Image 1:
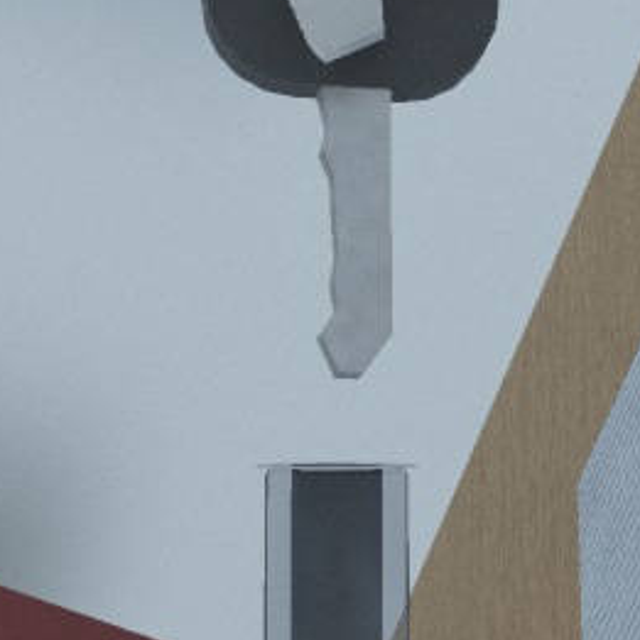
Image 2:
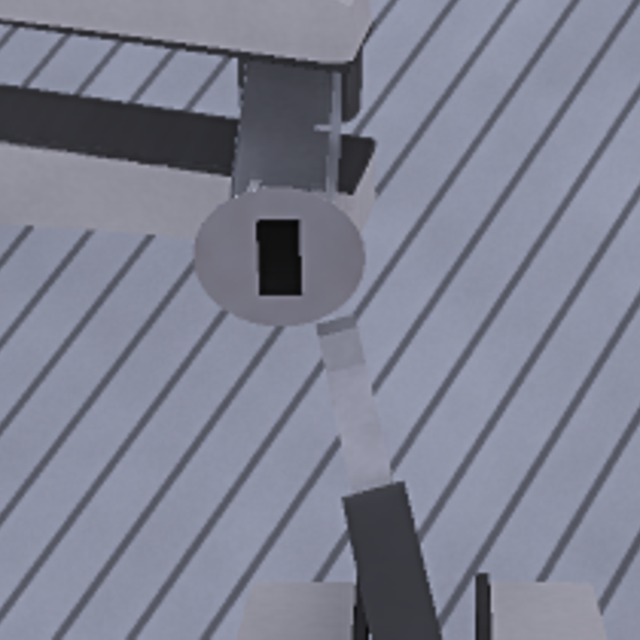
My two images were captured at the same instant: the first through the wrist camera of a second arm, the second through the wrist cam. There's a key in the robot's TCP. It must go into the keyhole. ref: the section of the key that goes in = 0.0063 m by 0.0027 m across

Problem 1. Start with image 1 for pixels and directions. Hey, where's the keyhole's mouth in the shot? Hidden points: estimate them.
(336, 466)
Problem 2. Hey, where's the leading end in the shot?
(349, 375)
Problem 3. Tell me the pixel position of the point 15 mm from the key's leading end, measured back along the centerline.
(349, 186)
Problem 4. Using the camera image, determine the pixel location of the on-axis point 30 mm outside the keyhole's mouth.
(336, 65)
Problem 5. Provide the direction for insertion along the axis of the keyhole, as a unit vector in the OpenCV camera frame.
[0.00, 0.97, -0.25]
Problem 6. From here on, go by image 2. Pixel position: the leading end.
(337, 329)
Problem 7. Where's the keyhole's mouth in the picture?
(279, 257)
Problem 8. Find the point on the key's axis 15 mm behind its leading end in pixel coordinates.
(372, 486)
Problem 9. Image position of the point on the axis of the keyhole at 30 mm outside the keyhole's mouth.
(248, 580)
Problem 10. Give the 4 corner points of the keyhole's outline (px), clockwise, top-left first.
(255, 219), (299, 219), (302, 294), (259, 295)
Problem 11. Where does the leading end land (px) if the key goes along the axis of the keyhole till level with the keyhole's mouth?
(341, 267)
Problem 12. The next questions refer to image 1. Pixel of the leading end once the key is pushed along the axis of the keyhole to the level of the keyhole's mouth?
(349, 463)
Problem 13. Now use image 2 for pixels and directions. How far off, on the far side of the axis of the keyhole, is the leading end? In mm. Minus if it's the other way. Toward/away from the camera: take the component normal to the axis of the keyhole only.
0.5
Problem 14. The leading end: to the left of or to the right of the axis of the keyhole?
Right
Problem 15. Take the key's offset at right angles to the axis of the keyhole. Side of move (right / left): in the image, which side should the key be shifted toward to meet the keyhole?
Left
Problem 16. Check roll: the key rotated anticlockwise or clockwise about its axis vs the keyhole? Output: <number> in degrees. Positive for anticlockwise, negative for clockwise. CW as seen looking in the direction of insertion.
9
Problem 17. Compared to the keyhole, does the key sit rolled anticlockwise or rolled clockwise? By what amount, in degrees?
9° anticlockwise
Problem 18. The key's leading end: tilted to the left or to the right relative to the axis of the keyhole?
Left
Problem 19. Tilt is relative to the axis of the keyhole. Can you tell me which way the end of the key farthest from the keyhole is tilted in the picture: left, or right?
Right
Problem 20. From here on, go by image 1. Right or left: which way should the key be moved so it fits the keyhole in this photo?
left
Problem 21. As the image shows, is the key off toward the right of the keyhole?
Yes
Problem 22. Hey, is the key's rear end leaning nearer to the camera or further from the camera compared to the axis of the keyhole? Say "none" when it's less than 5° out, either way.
Further
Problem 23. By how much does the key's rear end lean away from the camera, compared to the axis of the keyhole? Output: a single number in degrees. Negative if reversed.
11
